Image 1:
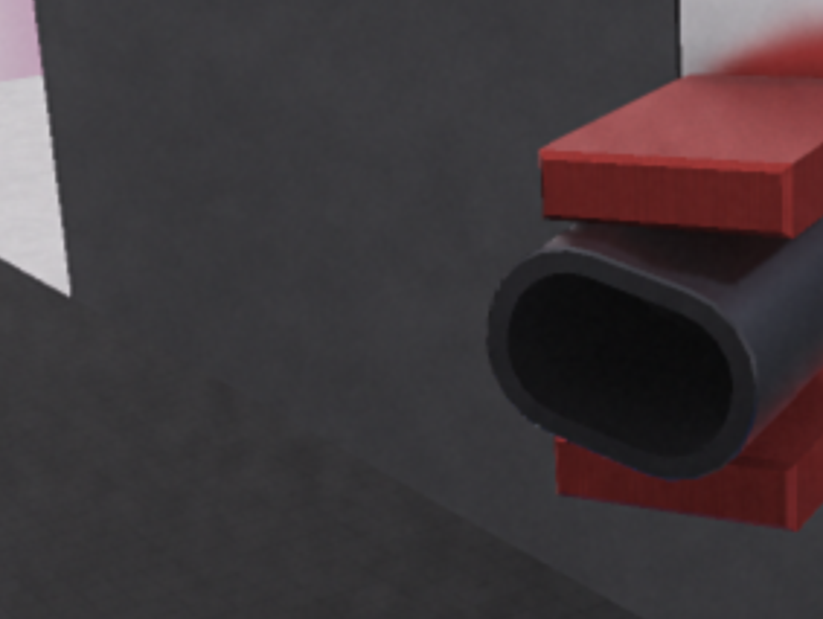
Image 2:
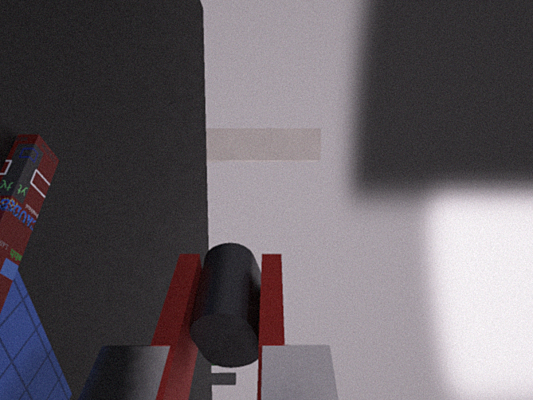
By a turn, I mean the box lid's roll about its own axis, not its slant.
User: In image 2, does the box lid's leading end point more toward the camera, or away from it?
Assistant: Away
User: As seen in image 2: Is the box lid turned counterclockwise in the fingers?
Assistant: Yes
